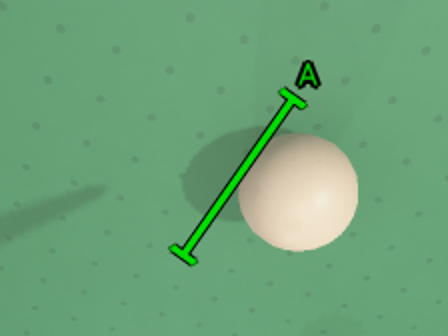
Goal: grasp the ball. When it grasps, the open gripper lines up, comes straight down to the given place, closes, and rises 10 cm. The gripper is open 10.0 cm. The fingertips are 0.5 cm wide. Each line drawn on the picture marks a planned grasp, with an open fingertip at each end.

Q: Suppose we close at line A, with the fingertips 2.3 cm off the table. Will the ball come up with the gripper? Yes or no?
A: No
